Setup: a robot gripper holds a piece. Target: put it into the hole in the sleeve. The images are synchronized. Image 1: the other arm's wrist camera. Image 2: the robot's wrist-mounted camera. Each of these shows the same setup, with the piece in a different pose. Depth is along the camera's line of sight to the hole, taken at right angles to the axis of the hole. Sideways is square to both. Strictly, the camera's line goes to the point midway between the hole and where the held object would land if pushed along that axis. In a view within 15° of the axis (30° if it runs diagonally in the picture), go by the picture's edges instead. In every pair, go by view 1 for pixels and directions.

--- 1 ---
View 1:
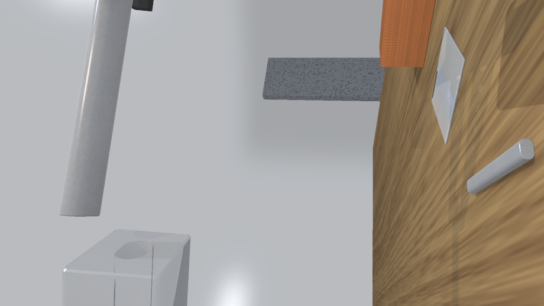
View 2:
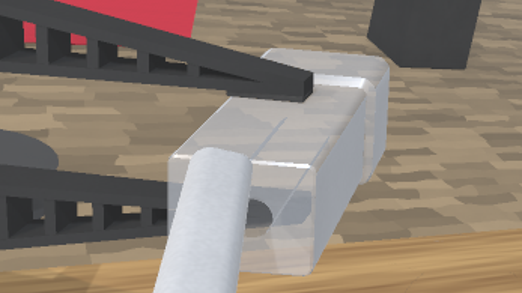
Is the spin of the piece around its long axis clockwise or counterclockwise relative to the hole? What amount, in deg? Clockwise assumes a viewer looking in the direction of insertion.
Clockwise, 17°
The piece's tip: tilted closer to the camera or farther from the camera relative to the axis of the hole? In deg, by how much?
Closer, 15°
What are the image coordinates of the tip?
(80, 215)
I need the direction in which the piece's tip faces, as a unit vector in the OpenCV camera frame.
[-0.07, 0.99, -0.15]

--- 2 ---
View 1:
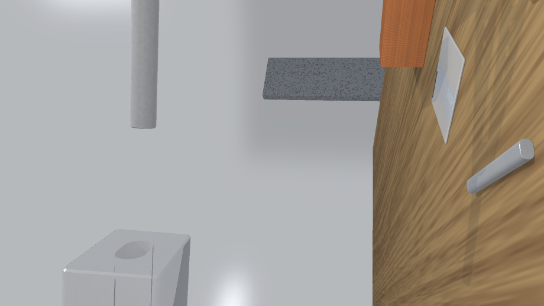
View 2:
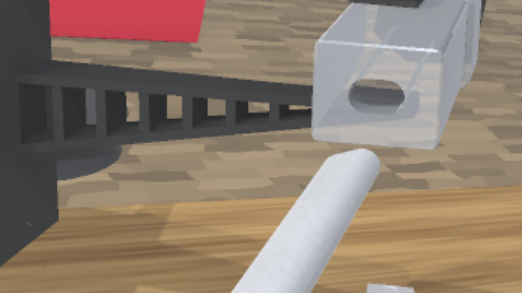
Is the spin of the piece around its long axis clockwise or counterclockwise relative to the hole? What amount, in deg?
Counterclockwise, 20°
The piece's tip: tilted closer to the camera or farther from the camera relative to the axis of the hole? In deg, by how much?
Farther, 2°
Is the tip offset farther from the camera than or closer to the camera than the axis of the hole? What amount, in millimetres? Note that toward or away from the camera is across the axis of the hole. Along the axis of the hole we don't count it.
Farther, 2.5 mm
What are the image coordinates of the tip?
(143, 126)
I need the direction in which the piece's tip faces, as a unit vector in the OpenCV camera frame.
[-0.09, 0.98, 0.17]

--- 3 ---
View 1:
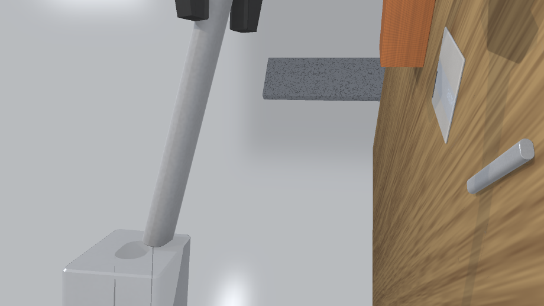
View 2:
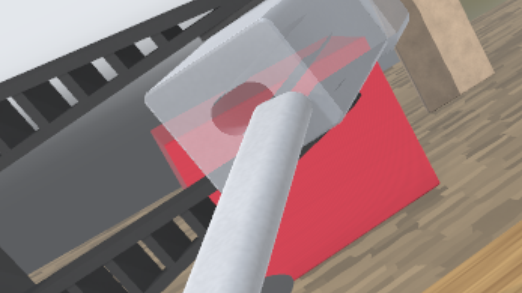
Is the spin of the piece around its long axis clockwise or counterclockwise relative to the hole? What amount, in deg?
Clockwise, 9°
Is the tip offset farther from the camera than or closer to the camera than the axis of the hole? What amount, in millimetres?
Farther, 3.3 mm
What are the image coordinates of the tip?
(157, 239)
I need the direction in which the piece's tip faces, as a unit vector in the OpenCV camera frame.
[-0.28, 0.95, 0.13]

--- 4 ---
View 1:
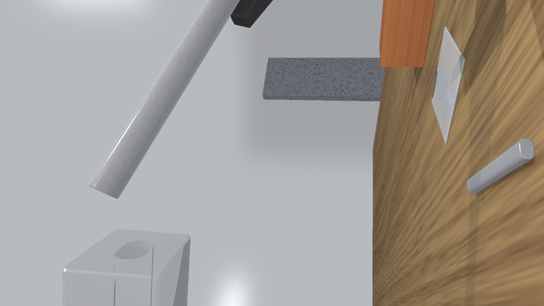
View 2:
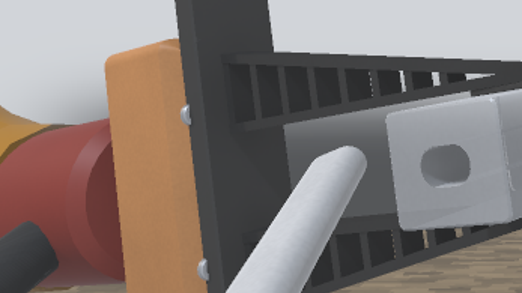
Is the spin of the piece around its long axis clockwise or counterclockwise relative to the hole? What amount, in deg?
Counterclockwise, 9°
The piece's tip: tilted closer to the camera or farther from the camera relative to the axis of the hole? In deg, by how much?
Closer, 16°
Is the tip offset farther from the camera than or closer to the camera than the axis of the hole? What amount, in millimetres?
Closer, 5.6 mm
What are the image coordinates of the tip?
(103, 192)
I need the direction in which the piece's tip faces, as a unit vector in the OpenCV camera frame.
[-0.40, 0.86, -0.31]

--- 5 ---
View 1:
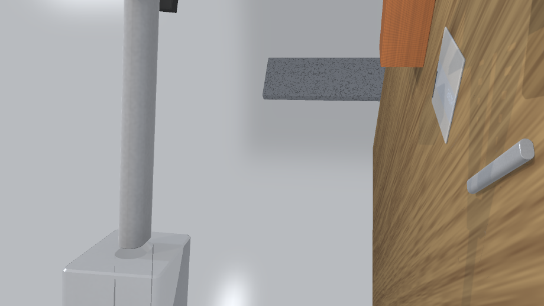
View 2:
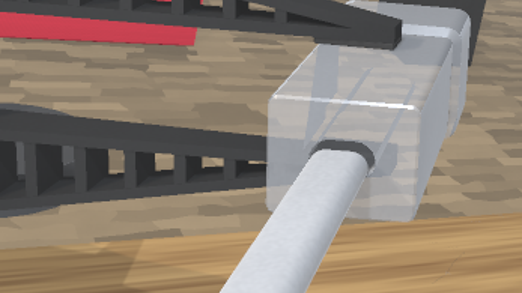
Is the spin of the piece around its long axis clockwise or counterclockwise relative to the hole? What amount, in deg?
0°
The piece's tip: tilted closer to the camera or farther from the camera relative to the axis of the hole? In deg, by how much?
0°
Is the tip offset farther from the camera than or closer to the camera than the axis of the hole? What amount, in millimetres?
0.0 mm
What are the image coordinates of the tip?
(135, 241)
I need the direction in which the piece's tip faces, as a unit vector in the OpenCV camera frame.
[-0.09, 0.99, 0.14]
